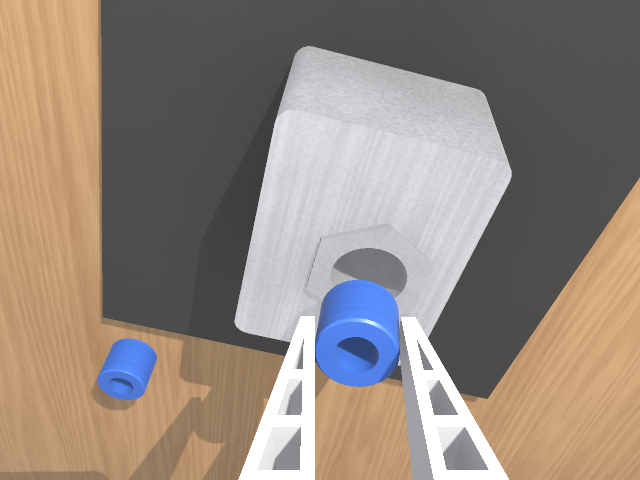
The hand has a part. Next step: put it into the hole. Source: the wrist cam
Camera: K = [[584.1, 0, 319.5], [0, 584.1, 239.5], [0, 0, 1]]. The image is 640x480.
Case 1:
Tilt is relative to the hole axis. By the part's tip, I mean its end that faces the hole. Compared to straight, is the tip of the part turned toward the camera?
No
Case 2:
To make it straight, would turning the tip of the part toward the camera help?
Yes
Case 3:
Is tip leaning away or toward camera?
away
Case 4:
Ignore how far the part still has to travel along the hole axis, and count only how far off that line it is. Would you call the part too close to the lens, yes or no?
No
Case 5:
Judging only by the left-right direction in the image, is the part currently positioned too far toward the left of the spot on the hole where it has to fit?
Yes
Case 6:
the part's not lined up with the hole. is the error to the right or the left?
to the left
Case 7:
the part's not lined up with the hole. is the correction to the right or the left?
to the right
